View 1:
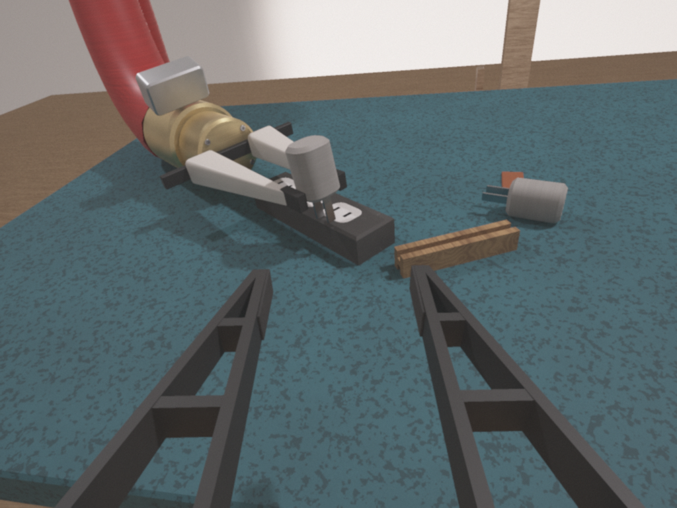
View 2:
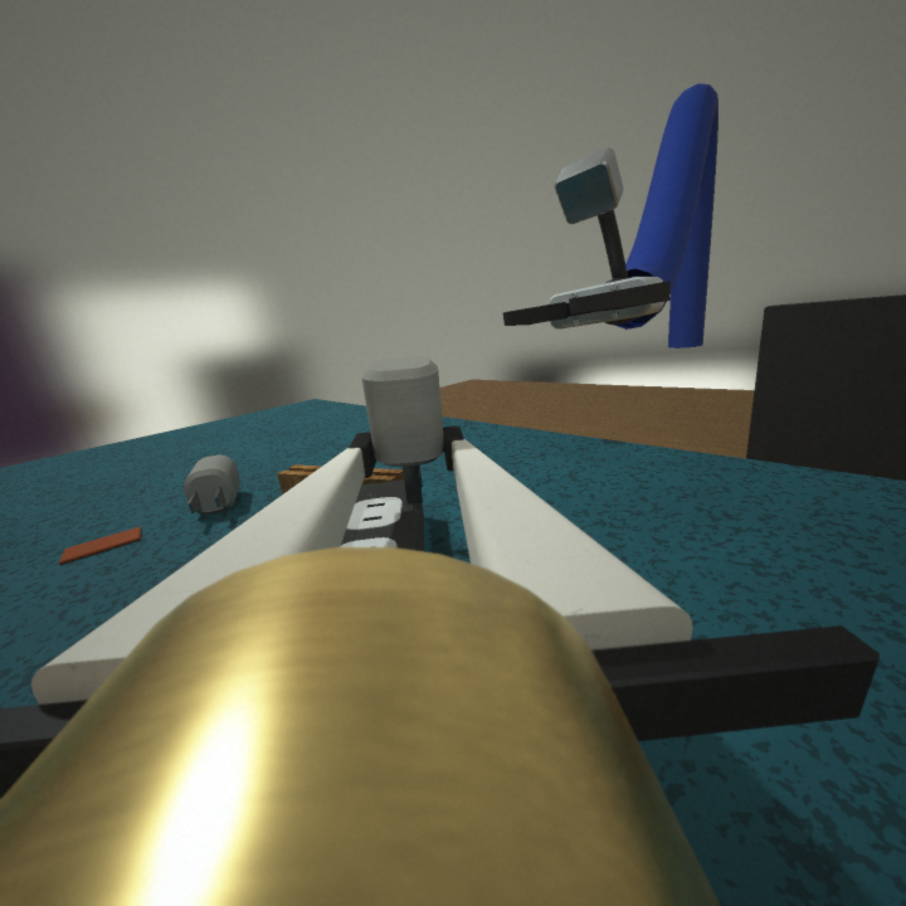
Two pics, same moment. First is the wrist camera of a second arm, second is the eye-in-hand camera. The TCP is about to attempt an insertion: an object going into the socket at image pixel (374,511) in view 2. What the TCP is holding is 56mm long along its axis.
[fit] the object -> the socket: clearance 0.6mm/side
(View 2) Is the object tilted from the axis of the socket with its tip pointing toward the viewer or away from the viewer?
away

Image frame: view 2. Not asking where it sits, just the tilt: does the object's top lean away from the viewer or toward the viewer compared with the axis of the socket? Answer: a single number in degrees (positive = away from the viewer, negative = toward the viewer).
-8.0

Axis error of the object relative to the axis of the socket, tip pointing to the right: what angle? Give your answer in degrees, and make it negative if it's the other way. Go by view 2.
-1.0

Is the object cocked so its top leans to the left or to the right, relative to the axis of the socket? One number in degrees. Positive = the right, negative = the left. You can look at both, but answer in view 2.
1.0
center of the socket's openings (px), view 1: (341, 211)
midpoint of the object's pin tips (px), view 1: (326, 219)
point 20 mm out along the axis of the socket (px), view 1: (338, 187)
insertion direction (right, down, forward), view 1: [0.10, 0.81, 0.57]
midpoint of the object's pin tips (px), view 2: (415, 495)
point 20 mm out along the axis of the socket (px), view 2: (365, 466)
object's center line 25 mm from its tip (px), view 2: (408, 440)
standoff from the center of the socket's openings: 3.3 mm
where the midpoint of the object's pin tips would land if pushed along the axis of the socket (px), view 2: (416, 502)
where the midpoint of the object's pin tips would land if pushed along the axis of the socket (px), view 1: (326, 223)
